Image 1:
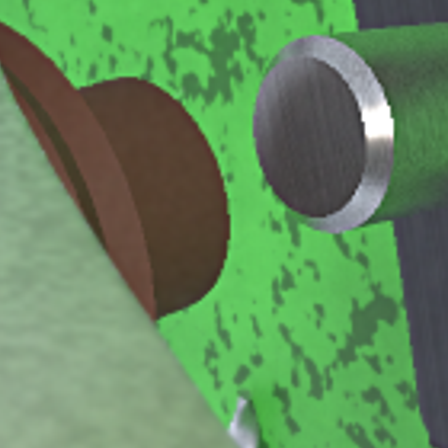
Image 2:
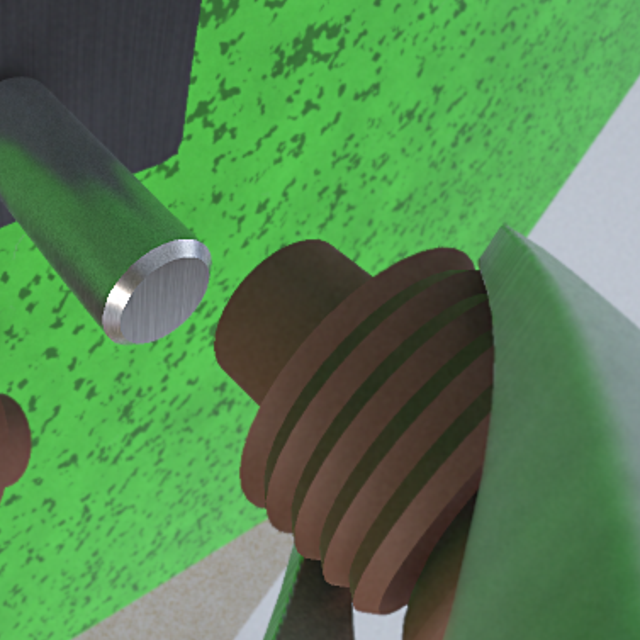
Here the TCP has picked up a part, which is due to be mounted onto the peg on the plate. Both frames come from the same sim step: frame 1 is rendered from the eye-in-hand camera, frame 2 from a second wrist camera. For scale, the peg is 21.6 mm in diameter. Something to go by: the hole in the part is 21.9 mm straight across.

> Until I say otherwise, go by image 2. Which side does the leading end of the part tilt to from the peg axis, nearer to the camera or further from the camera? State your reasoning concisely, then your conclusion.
Leading end at (279, 309)
30 mm back along its center line: (417, 429)
If it were straight, that would be at (414, 440)
The difference has a component of 4.4 px nearer to the camera
At about 1.37 px/mm, that's 4.4 / 1.37 = 3.2 mm
Its tail end leans asin(3.2 / 30) = 6° that way, so its leading end points further from the camera
Final answer: further
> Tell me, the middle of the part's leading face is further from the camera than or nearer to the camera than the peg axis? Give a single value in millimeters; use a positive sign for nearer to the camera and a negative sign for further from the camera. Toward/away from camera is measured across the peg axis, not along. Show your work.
Image 2: leading end at (279, 309), peg at (165, 301)
Image 1: leading end at (147, 193), peg at (307, 137)
Let g be the gap along the axis, d the offset away from image 2's camera, and s the offset to the right in image 2
s ≈ 12.1 mm
In image 2 it looks 13.1 mm out along the axis: 0.84 g + 0.54 d - 0.03 s = 13.1
In image 1 it looks 3.1 mm across the axis (down is positive): -0.84 d + 0.55 s = 3.1
Solving: g = 13.3 mm, d = 4.2 mm
Final answer: -4.2
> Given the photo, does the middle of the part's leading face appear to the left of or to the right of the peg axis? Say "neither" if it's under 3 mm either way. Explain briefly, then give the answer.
Leading end at (279, 309), peg at (165, 301)
Gap along the axis ≈ 13.4 mm
Pushed straight on, it lands at (228, 259)
Its miss has a component of 74.2 px to the right
Scale that way ≈ 6.14 px/mm
Offset = 74.2 / 6.14 = 12.1 mm
Final answer: right
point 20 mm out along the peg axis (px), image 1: (163, 161)
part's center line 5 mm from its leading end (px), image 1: (112, 205)
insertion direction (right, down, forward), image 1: [0.87, -0.18, 0.46]
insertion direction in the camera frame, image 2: [-0.70, -0.67, 0.25]
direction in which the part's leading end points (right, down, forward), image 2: [-0.71, -0.61, 0.35]
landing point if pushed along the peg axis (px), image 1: (238, 176)
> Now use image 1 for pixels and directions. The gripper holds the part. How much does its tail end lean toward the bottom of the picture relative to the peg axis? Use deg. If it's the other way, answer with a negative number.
6
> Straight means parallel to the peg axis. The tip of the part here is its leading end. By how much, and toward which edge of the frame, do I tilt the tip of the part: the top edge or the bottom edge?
6° toward the bottom edge
